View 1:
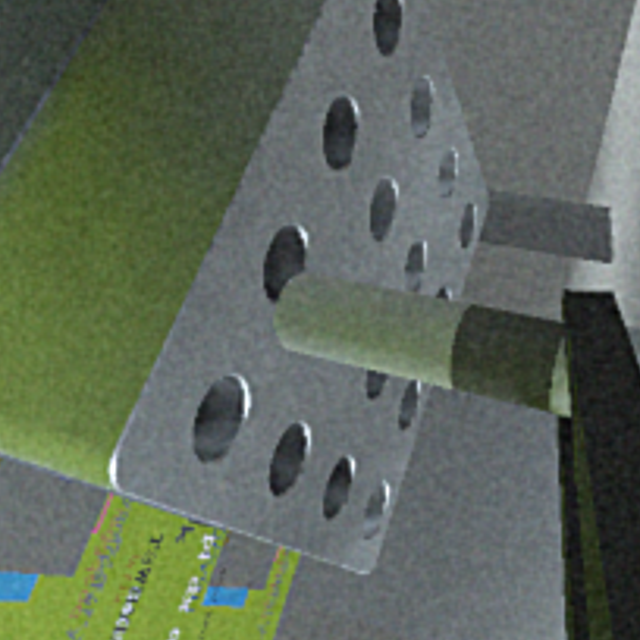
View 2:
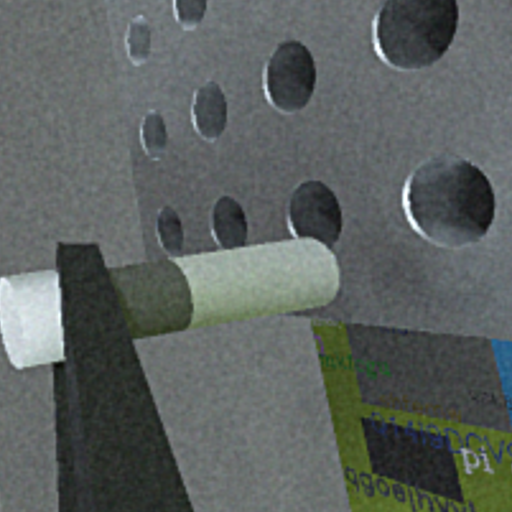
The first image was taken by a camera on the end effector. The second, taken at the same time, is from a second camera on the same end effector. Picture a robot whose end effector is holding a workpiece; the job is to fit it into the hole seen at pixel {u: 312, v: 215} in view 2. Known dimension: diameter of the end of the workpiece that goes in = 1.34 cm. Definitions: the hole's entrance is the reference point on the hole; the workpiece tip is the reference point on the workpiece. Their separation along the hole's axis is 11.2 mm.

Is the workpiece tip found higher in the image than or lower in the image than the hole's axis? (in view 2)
lower

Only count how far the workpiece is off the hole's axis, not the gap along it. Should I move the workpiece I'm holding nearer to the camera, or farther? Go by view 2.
I should move it farther.

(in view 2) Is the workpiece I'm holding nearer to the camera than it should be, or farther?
It's nearer than it should be.

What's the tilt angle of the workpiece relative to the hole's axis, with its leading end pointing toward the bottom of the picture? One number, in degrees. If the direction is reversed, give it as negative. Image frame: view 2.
0
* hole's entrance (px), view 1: (287, 264)
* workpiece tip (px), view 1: (294, 309)
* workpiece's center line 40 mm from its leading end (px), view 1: (524, 359)
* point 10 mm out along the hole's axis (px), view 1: (333, 273)
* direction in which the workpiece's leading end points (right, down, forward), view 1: [-0.93, -0.17, 0.34]
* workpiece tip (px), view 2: (315, 271)
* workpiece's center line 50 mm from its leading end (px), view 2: (74, 311)
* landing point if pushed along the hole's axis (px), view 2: (365, 262)
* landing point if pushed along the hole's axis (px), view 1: (238, 297)

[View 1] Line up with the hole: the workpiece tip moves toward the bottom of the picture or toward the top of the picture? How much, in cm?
up, 0.77 cm
